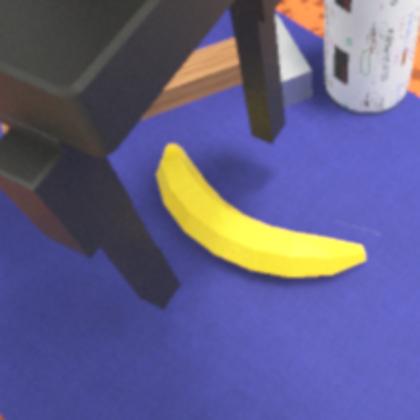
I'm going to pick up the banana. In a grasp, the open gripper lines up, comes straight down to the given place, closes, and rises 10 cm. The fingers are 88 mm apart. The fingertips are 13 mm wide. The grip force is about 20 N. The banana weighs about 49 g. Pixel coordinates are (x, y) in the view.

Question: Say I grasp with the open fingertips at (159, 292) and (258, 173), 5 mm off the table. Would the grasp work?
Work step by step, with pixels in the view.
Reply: Way in: clear.
The fingers overlap it by 18 mm from their tips.
Width at the pads: 27 mm
Once gripped, the pads press on it head-on.
Weight: about 49 g
Center of mass: (237, 224), 15 mm horizontally from the middle of where it's gripped
The pads can hold that.
Answer: Yes
